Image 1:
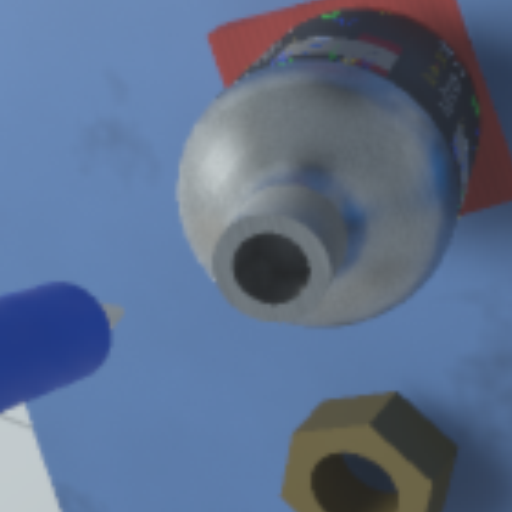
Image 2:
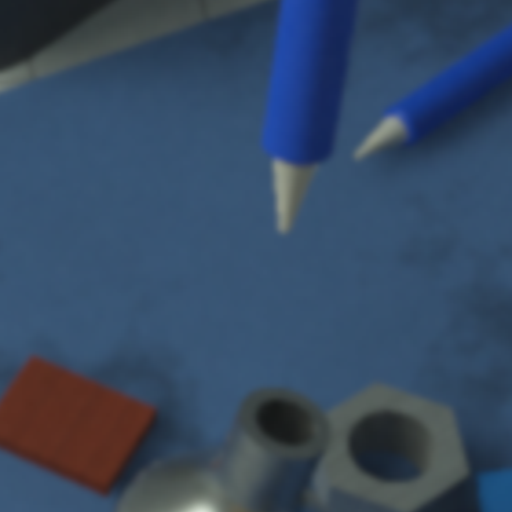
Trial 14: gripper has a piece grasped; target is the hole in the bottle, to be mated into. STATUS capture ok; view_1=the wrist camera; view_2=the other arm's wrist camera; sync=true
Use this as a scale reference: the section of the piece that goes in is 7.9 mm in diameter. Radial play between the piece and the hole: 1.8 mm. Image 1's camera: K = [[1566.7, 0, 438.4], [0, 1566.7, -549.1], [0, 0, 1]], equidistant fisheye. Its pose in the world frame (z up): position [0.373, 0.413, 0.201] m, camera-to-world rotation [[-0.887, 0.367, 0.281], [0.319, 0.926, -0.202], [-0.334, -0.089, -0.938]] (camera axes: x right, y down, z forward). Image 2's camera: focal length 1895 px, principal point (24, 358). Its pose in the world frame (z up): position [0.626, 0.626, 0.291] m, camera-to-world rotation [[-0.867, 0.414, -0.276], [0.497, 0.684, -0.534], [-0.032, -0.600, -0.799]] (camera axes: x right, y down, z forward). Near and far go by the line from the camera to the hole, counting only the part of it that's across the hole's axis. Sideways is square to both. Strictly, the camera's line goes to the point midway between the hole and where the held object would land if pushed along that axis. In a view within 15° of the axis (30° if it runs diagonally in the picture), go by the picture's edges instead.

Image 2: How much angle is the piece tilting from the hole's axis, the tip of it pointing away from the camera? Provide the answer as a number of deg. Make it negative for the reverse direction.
-6
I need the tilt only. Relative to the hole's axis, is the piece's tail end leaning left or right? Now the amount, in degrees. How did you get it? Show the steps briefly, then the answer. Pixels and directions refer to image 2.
Tip at (285, 229)
30 mm back along its center line: (310, 69)
If it were straight, that would be at (340, 88)
The difference has a component of 35.9 px left
At about 6.38 px/mm, that's 35.9 / 6.38 = 5.6 mm
Its tail end leans asin(5.6 / 30) = 11° that way, so its tip points right
Answer: left, 11 deg
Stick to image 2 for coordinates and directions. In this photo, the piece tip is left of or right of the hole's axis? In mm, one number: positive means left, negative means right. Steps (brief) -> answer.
Tip at (285, 229), hole at (285, 422)
Gap along the axis ≈ 40.8 mm
Pushed straight in, it lands at (220, 393)
Its miss has a component of 70.7 px left
Scale that way ≈ 5.53 px/mm
Offset = 70.7 / 5.53 = 12.8 mm
Answer: 12.8
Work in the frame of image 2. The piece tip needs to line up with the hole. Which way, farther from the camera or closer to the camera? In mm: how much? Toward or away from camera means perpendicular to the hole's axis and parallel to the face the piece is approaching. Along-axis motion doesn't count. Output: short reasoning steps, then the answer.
Image 2: tip at (285, 229), hole at (285, 422)
Image 1: tip at (118, 311), hole at (271, 268)
Let g be the gap along the axis, d the offset away from image 2's camera, and s the offset to the right in image 2
s ≈ -12.8 mm
In image 2 it looks 29.6 mm out along the axis: 0.72 g + 0.69 d + 0.02 s = 29.6
In image 1 it looks 14.7 mm out along the axis: 0.38 g - 0.92 d + 0.04 s = 14.7
Solving: g = 41.1 mm, d = 0.4 mm
Answer: closer, 0.4 mm
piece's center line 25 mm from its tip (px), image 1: (28, 343)
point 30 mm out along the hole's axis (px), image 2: (336, 305)
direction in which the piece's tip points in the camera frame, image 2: [-0.05, 0.81, 0.59]
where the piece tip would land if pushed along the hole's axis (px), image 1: (199, 217)
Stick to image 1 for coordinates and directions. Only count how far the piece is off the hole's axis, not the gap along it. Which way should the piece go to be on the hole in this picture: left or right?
right
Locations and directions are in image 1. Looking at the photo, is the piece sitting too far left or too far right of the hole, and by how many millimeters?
Too far left, 10.5 mm
